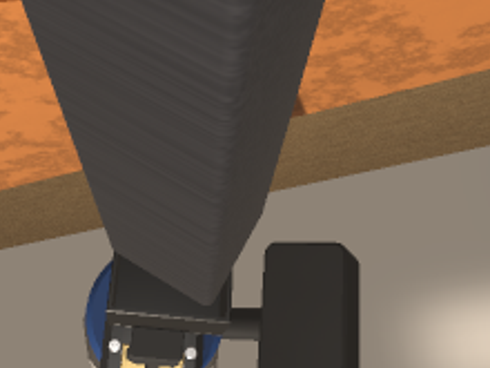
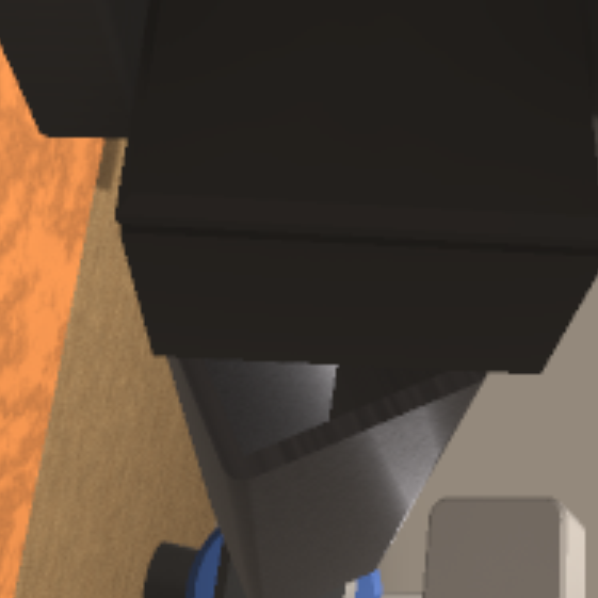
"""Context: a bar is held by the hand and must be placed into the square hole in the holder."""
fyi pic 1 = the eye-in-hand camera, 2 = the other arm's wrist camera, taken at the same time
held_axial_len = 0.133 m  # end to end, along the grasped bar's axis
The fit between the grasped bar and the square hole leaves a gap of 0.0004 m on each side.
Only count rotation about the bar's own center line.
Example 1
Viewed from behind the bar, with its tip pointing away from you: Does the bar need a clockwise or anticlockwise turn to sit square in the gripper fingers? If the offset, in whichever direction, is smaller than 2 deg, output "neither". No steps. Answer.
anticlockwise
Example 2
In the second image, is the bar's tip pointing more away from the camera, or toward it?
toward
